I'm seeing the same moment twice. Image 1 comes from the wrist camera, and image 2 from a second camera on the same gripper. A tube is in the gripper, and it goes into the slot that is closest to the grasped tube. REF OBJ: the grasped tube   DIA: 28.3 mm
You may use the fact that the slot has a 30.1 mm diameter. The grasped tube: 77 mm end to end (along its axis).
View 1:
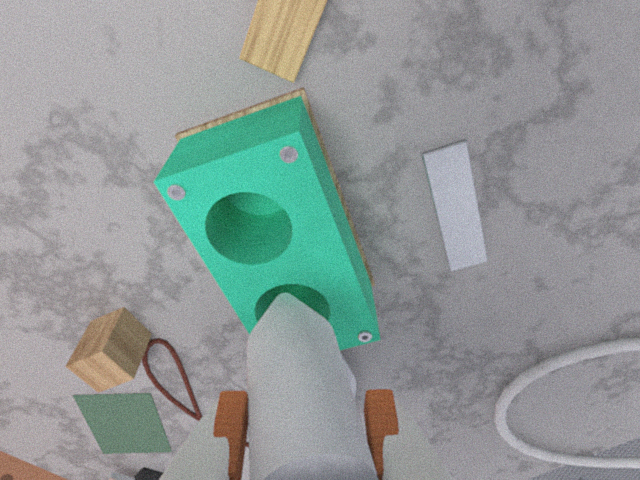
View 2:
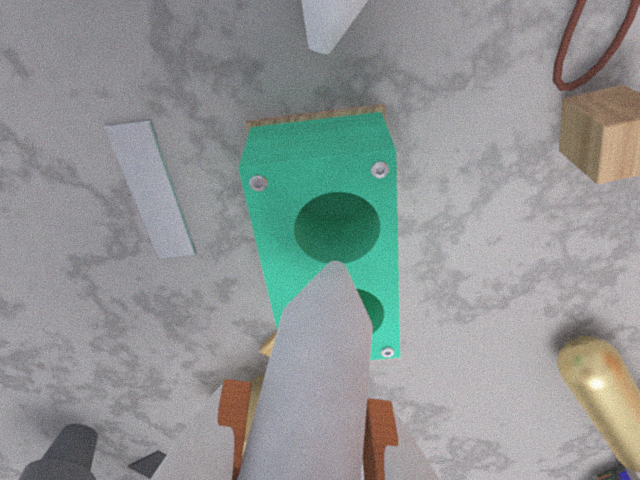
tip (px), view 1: (284, 301)
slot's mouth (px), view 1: (292, 313)
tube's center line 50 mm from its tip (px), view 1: (301, 404)
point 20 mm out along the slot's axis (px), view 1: (290, 352)
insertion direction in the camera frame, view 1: [-0.02, -0.57, 0.82]
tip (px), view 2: (336, 268)
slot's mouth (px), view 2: (337, 230)
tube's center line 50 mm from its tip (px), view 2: (313, 398)
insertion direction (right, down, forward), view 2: [-0.02, -0.57, 0.82]
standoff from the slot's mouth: 6.0 mm
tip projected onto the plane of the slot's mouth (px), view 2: (335, 258)
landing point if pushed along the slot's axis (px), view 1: (285, 290)
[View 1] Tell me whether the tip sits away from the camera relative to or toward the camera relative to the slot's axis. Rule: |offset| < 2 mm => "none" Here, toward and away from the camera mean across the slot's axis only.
toward
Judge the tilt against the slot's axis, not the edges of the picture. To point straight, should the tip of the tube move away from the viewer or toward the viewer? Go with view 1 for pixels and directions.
toward
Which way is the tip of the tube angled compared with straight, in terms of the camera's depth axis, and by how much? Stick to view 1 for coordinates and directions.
Away from the camera, 9°
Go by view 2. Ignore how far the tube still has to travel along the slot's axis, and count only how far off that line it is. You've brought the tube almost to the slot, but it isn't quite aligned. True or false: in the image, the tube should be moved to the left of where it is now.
False
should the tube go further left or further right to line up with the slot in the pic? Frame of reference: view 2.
further right
